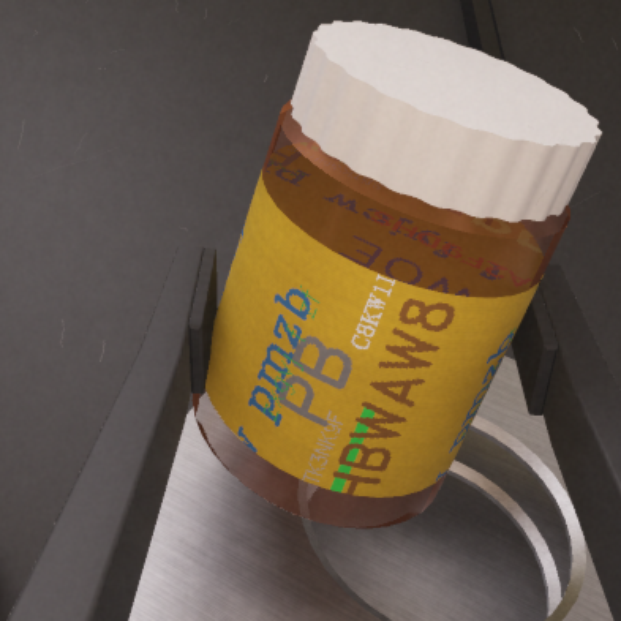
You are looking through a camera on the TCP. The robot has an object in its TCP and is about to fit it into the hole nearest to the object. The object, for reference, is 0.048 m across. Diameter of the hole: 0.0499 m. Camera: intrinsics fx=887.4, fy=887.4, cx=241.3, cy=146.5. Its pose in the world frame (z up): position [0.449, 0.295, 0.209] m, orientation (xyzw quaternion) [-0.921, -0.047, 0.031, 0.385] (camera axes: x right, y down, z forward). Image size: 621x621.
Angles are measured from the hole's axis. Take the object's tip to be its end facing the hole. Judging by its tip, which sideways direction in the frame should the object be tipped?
Right
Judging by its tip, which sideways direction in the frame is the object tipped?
Left
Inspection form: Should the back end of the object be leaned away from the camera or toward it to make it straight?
The back end should be leaned 10° toward the camera.
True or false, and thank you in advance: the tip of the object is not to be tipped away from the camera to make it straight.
False
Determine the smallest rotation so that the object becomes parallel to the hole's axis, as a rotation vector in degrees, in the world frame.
[8, -8, 1]
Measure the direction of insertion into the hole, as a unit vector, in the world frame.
[-0.10, -0.25, -0.96]
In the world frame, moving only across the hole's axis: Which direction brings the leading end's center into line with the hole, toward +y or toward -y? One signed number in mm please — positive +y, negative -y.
-3.3
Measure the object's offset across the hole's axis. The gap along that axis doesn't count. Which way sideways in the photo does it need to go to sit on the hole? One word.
right
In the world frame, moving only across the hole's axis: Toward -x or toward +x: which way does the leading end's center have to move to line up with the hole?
+x
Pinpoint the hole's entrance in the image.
(439, 507)
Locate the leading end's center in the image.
(315, 430)
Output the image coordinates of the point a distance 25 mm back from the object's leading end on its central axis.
(358, 321)
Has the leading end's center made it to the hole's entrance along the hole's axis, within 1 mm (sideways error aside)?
no
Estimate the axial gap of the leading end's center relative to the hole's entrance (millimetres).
12.0 mm
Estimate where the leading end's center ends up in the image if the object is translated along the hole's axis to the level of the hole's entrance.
(305, 473)
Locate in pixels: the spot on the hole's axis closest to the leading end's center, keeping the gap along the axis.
(454, 465)
